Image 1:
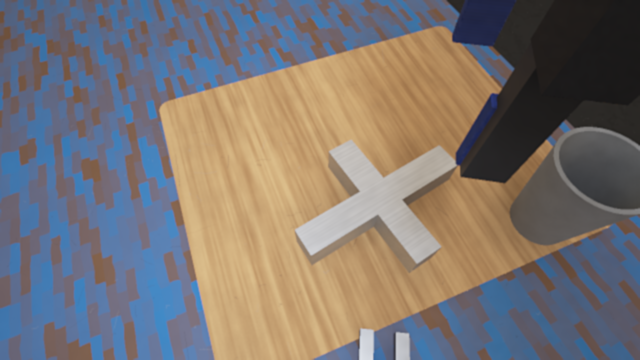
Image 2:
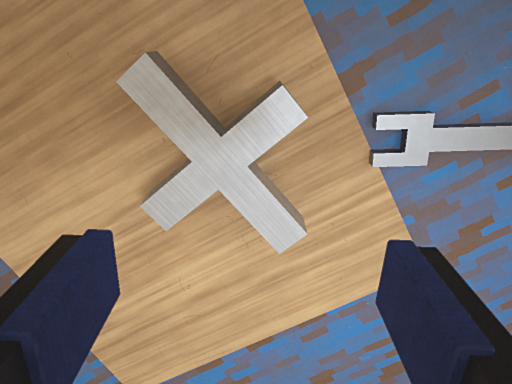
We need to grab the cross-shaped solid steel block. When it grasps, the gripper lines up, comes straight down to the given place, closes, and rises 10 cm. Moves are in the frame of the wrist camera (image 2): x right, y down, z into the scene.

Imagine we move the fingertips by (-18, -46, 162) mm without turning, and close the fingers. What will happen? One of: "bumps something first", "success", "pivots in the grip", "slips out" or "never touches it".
success

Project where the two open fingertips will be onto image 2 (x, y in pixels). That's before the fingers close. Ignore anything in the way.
(178, 151) and (275, 155)

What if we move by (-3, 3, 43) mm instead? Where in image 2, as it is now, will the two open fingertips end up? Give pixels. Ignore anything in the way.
(154, 250) and (334, 256)

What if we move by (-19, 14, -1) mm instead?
(41, 320) and (306, 328)
